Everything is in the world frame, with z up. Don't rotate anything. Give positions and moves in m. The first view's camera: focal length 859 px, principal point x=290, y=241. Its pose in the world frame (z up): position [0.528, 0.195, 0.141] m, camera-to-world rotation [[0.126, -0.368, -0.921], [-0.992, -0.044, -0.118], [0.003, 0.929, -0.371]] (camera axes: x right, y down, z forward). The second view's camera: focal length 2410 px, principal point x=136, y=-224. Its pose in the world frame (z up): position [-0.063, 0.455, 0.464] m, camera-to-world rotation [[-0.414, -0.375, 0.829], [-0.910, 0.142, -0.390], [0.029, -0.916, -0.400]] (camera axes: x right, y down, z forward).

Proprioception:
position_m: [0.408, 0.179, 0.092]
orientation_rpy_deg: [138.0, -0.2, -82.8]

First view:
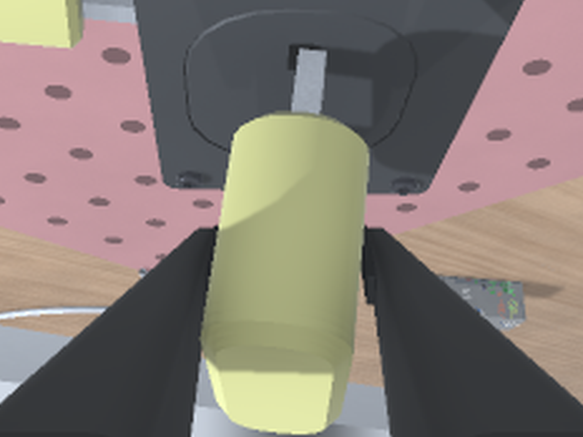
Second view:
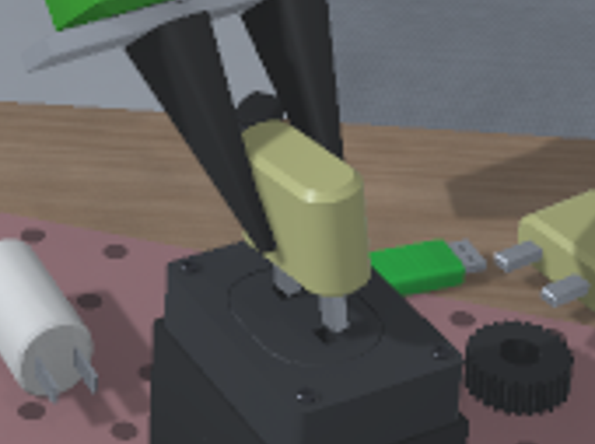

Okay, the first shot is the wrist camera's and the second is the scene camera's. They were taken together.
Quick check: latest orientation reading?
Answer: [138.0, -0.2, -82.8]
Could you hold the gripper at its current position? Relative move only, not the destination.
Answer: [0.000, 0.000, 0.000]
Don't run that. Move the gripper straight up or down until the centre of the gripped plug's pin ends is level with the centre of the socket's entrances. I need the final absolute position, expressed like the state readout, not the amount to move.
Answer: [0.408, 0.179, 0.091]
